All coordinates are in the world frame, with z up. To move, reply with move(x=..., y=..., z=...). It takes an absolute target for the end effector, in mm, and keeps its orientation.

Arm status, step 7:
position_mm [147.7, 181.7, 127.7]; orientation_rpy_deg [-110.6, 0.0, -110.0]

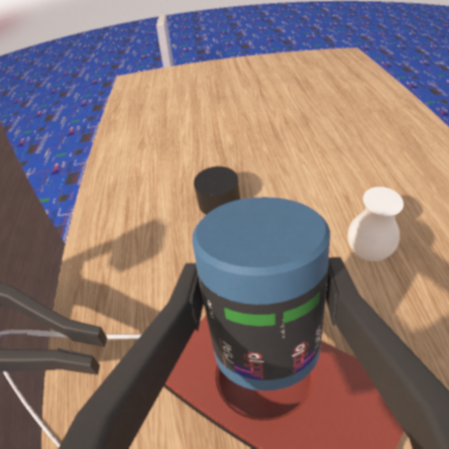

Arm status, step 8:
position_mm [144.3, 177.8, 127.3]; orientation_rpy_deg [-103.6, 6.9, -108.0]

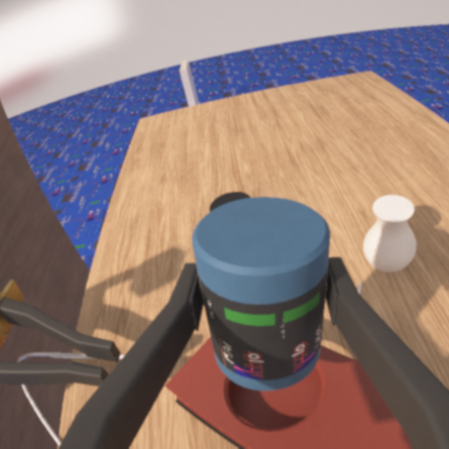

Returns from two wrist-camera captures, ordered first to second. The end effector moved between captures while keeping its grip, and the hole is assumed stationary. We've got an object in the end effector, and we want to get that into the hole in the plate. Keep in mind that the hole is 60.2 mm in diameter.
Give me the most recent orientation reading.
[-103.6, 6.9, -108.0]
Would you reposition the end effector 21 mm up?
move(x=144.3, y=177.8, z=148.3)
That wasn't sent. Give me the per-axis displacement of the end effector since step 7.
[-3.4, -3.9, -0.4]
